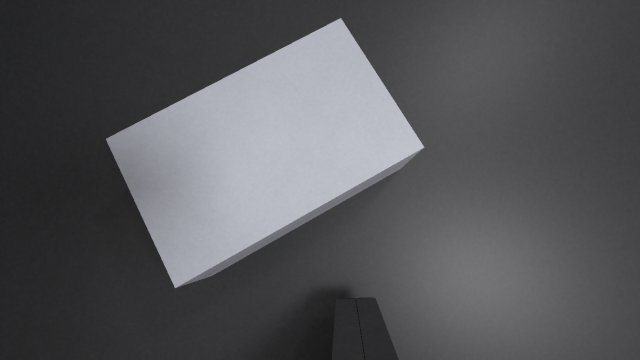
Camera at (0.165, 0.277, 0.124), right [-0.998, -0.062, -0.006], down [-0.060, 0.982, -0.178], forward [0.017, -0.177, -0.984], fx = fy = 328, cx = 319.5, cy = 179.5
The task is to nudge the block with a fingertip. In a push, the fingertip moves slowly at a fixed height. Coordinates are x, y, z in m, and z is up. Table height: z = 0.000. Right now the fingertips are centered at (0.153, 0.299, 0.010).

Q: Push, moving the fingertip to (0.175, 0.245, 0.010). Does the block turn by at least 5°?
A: Yes.
